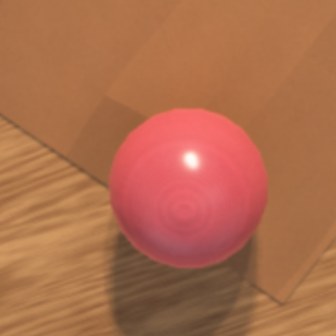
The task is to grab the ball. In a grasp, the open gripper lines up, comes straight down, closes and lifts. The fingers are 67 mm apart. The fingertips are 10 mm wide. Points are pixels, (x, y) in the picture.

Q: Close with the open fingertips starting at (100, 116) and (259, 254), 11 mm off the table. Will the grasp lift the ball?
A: Yes.
